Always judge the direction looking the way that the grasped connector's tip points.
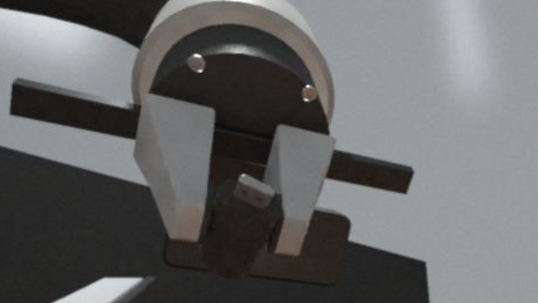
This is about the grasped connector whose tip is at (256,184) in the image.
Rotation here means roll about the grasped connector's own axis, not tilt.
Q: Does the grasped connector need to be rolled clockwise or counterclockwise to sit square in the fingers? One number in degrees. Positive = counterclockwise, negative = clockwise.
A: -19.4
